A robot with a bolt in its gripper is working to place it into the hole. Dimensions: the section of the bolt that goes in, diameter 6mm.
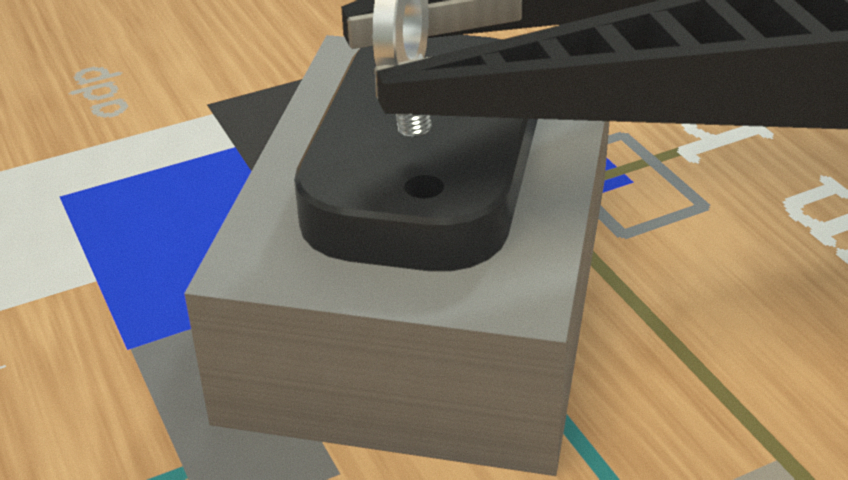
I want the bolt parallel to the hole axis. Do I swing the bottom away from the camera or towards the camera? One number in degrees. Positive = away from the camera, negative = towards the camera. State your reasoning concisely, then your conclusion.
Bottom at (414, 128)
20 mm back along its center line: (402, 27)
If it were straight, that would be at (411, 25)
The difference has a component of 1.5 px towards the camera
At about 2.98 px/mm, that's 1.5 / 2.98 = 0.5 mm
Its top leans asin(0.5 / 20) = 1° that way, so its bottom points away from the camera
Answer: -1

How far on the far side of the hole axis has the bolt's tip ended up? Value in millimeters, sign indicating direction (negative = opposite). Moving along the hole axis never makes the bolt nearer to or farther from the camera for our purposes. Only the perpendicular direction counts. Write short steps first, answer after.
Bottom at (414, 128), hole at (424, 186)
Gap along the axis ≈ 4.8 mm
Pushed straight in, it lands at (415, 150)
Its miss has a component of 35.9 px away from the camera
Scale that way ≈ 3.35 px/mm
Offset = 35.9 / 3.35 = 10.7 mm
Answer: 10.7

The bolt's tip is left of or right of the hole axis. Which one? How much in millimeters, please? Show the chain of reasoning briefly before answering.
Bottom at (414, 128), hole at (424, 186)
Gap along the axis ≈ 4.8 mm
Pushed straight in, it lands at (415, 150)
Its miss has a component of 7.7 px left
Scale that way ≈ 5.79 px/mm
Offset = 7.7 / 5.79 = 1.3 mm
Answer: 1.3 mm left

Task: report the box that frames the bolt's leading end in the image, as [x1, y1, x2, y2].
[398, 118, 431, 137]

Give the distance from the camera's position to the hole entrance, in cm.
20.6 cm

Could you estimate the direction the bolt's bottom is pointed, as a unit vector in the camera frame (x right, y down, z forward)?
[0.10, 0.76, 0.64]
